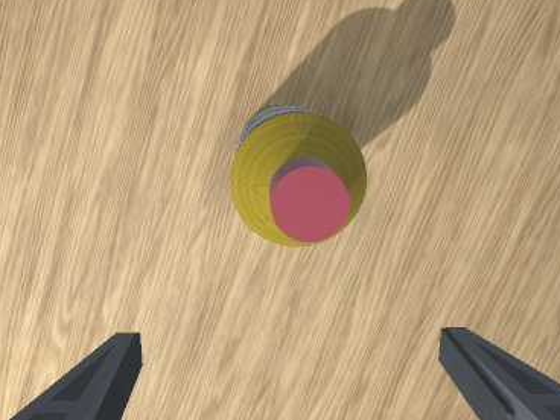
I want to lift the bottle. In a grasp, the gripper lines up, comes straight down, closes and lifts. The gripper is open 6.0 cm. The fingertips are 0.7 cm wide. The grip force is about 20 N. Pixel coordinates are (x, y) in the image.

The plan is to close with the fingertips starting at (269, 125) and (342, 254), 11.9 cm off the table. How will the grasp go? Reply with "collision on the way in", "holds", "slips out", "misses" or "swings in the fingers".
holds
